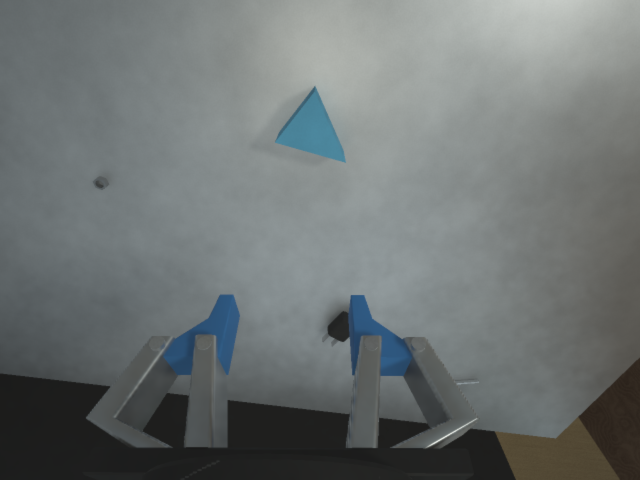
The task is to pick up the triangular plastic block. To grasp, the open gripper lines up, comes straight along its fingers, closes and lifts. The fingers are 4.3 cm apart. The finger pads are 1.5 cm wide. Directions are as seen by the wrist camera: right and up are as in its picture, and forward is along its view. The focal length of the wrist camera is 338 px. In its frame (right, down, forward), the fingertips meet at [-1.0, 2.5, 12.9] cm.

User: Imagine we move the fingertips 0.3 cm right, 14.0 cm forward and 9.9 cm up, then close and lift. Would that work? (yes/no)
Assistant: no

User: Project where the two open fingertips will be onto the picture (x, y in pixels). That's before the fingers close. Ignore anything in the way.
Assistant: [284, 147] and [338, 147]

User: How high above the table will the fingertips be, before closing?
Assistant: 0.6 cm

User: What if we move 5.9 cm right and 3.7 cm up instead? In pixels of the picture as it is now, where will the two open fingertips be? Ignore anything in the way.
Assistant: [391, 210] and [504, 210]
